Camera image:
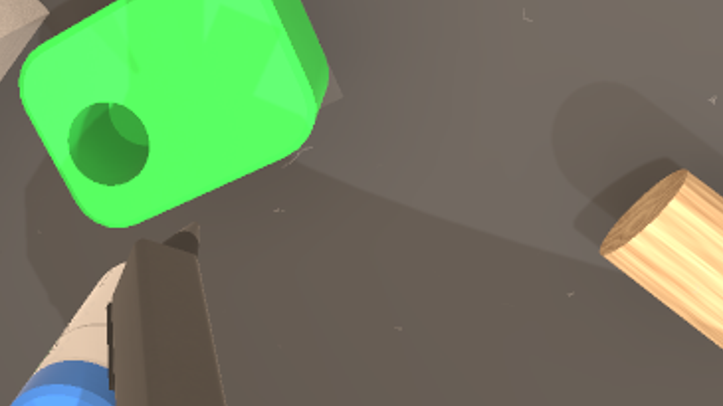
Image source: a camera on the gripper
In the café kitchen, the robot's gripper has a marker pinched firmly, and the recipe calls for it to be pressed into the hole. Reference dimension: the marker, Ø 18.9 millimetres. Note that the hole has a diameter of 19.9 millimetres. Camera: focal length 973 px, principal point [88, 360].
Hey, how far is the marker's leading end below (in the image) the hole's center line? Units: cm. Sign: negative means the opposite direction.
+0.78

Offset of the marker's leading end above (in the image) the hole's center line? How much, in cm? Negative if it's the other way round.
-0.78
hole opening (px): [108, 144]
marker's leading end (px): [195, 226]
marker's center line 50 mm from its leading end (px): [136, 328]
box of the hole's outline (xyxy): [68, 101, 149, 185]
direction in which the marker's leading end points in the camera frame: [0.28, -0.45, 0.85]
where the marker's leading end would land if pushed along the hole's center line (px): [217, 186]
